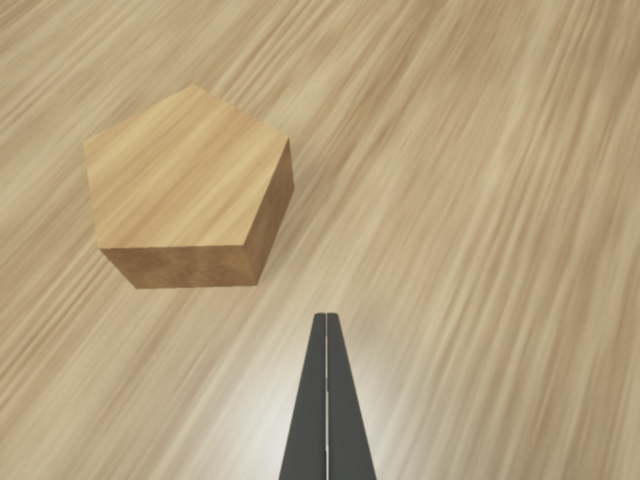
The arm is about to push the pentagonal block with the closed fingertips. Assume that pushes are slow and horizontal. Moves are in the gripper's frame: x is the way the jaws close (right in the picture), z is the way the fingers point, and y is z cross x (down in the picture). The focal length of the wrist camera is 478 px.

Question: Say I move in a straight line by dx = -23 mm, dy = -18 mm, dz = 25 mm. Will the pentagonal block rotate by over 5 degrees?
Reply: No

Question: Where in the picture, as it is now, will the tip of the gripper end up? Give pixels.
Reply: (243, 220)
